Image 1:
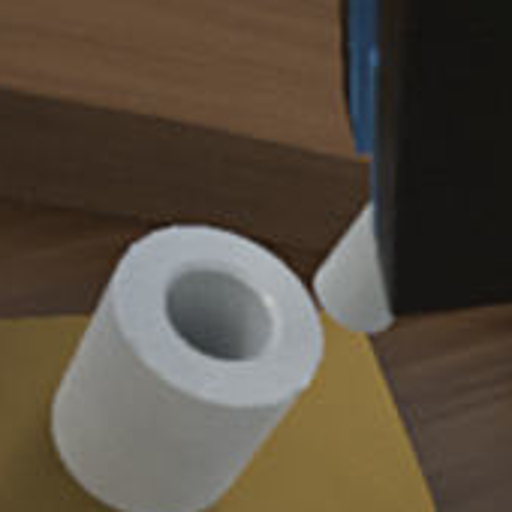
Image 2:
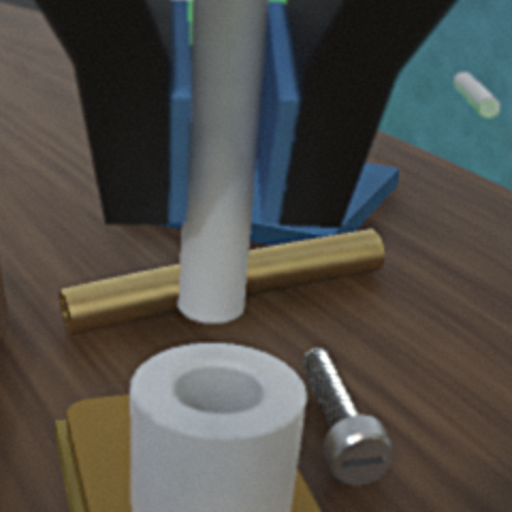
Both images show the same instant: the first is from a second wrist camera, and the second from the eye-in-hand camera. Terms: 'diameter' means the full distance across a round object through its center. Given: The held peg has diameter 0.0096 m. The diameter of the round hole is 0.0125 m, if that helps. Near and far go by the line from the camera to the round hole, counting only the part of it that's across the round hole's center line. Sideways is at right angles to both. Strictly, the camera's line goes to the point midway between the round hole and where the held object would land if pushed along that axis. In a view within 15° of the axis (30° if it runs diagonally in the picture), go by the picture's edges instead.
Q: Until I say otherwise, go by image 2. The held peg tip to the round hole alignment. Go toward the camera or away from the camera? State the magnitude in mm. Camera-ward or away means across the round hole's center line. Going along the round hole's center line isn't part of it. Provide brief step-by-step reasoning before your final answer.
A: Image 2: tip at (210, 310), round hole at (218, 385)
Image 1: tip at (352, 300), round hole at (222, 310)
Let g be the gap along the axis, d the offset away from image 2's camera, and s the offset to the right in image 2
s ≈ -1.7 mm
In image 2 it looks 11.0 mm out along the axis: 0.85 g + 0.53 d = 11.0
In image 1 it looks 11.3 mm across the axis (right is positive): 0.91 d + 0.42 s = 11.3
Solving: g = 4.7 mm, d = 13.2 mm
Answer: Toward, 13.2 mm

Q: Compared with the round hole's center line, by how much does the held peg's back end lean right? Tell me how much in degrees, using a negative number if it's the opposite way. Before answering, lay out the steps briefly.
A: Tip at (210, 310)
30 mm back along its center line: (223, 112)
If it were straight, that would be at (220, 111)
The difference has a component of 3.6 px right
At about 7.63 px/mm, that's 3.6 / 7.63 = 0.5 mm
Its back end leans asin(0.5 / 30) = 1° that way, so its tip points left
Answer: 1
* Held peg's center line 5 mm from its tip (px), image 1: (373, 273)
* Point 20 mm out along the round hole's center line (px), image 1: (302, 186)
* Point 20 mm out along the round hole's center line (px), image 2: (226, 250)
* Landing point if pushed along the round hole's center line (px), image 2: (209, 337)
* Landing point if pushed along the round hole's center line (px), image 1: (333, 324)

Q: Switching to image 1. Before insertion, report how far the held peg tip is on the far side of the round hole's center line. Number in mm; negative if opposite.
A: 7.8

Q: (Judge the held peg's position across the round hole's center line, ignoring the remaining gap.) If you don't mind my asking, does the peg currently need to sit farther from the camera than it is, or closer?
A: closer
